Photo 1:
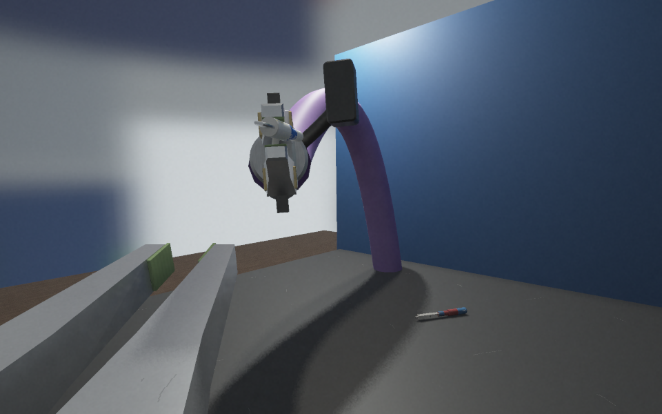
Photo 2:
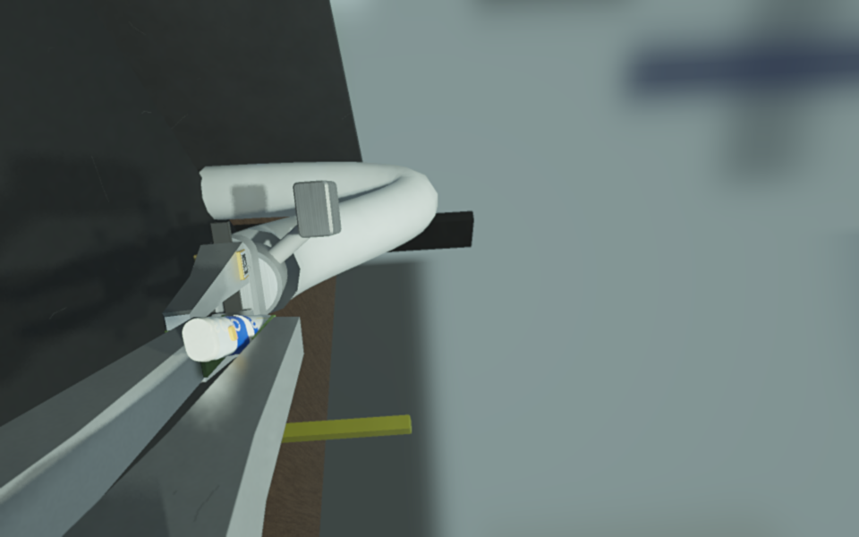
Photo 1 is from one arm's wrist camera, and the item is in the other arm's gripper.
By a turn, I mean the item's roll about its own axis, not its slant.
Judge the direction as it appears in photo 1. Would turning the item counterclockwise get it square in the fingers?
yes
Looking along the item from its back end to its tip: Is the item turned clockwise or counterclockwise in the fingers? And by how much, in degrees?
16 deg counterclockwise
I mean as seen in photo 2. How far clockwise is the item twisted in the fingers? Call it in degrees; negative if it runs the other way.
-16
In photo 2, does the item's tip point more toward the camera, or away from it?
away
